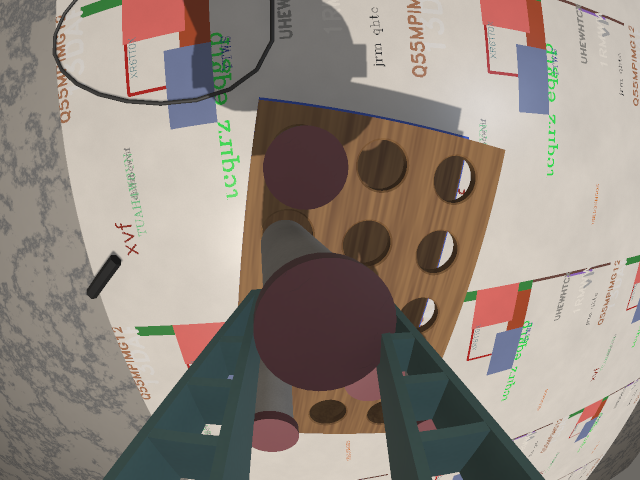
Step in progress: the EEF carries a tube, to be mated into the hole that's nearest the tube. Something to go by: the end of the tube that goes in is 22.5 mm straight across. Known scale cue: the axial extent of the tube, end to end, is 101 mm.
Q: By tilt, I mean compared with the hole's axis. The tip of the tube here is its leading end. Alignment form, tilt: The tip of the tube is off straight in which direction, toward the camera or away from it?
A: The tip is off straight by 11° away from the camera.
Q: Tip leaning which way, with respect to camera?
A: Away from the camera.
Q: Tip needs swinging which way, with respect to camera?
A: Toward the camera.
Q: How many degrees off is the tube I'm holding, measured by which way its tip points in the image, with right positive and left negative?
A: -4°
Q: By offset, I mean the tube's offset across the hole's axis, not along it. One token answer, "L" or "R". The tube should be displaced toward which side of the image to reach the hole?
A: R
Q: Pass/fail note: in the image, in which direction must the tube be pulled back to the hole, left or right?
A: Right
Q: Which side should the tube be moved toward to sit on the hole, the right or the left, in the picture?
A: right
